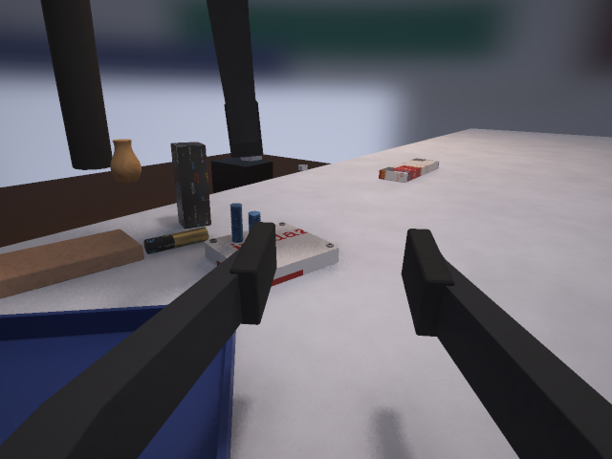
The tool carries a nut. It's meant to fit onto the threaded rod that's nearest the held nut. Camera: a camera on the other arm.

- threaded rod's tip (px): [254, 212]
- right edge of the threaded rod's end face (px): [260, 212]
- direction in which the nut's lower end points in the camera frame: [-0.03, 0.89, 0.46]
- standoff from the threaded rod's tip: 32.6 mm
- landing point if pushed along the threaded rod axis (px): [252, 209]

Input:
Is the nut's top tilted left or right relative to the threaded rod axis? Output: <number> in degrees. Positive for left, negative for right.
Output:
0

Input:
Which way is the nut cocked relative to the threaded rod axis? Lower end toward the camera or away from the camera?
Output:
away

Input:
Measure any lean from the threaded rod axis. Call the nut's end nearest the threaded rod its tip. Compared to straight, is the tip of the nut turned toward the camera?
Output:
No

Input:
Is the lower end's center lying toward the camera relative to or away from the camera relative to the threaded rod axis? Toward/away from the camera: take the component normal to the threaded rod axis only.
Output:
away
